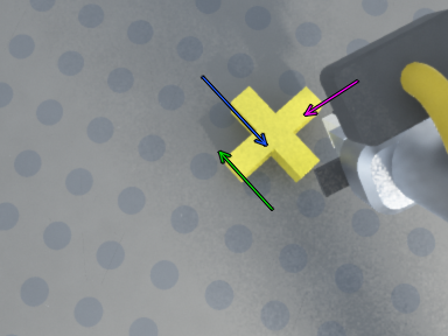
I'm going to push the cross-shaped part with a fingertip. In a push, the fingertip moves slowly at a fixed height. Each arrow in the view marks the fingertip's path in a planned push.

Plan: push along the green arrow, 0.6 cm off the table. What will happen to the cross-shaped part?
It slides, and turns clockwise by about 35° (seen from above).
